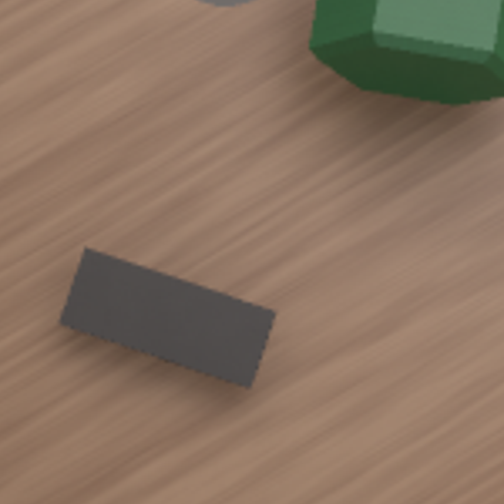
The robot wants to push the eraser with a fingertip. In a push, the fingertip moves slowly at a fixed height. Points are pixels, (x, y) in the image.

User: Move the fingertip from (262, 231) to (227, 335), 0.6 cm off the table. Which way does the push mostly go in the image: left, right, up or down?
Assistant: down

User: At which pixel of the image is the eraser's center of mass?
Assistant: (168, 318)

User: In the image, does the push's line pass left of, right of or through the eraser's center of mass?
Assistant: Right of it

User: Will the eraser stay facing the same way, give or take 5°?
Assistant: No
